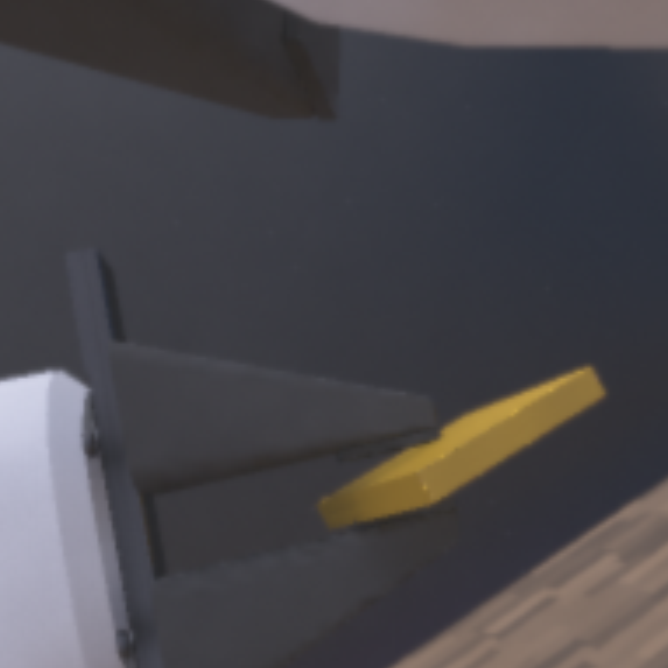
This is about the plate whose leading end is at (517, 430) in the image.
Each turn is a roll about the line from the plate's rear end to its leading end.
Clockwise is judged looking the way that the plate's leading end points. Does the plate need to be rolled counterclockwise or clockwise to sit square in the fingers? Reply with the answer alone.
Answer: Counterclockwise

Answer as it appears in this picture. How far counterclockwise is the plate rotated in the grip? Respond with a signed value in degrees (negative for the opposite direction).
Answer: 17
